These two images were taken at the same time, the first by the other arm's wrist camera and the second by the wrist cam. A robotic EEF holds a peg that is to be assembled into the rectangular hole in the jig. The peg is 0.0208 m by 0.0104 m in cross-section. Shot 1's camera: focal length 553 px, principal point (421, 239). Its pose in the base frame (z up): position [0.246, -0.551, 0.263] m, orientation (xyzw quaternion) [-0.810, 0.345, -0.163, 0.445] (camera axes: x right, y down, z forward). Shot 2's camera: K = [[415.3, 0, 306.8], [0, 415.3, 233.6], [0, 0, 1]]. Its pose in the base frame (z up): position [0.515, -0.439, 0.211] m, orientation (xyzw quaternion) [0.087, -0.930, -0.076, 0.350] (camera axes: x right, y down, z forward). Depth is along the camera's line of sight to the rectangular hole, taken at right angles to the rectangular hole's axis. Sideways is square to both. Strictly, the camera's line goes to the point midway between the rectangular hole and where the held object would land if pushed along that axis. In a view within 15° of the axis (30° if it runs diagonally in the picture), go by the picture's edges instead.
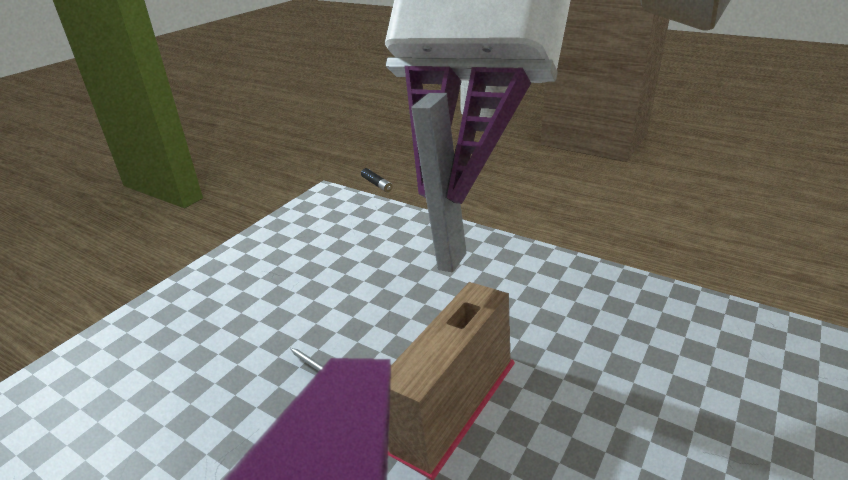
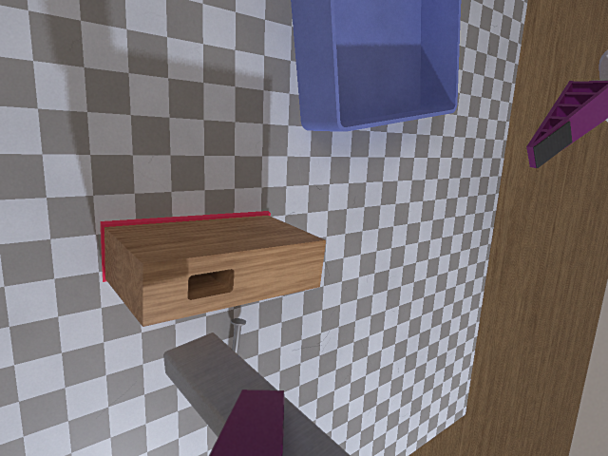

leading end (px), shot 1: (452, 260)
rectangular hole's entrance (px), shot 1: (463, 315)
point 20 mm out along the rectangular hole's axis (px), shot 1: (461, 286)
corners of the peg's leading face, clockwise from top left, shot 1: (451, 249), (467, 252), (453, 272), (436, 269)
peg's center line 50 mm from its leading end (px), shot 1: (441, 184)
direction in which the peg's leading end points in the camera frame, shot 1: [0.15, 0.83, 0.53]
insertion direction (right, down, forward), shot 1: [0.10, 0.85, 0.51]
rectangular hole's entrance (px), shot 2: (211, 284)
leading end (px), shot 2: (190, 352)
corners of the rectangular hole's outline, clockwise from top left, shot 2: (188, 275), (234, 268), (233, 291), (187, 300)
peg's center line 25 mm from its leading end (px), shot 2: (225, 388)
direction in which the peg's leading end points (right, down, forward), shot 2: [-0.66, -0.29, 0.69]
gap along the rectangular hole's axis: 20.9 mm
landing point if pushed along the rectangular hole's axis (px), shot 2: (169, 328)
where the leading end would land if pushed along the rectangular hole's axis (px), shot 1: (454, 289)

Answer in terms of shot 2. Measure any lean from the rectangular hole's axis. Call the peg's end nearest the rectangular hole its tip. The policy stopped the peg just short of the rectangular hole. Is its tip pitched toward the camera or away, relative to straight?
Its tip is pitched toward the camera.

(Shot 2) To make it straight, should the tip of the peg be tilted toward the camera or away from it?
The tip should be tilted 3° away from the camera.

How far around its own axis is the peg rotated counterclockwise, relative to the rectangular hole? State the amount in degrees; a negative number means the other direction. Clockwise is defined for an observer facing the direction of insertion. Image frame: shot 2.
7

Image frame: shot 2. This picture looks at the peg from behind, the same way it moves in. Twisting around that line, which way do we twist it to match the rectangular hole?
Clockwise.
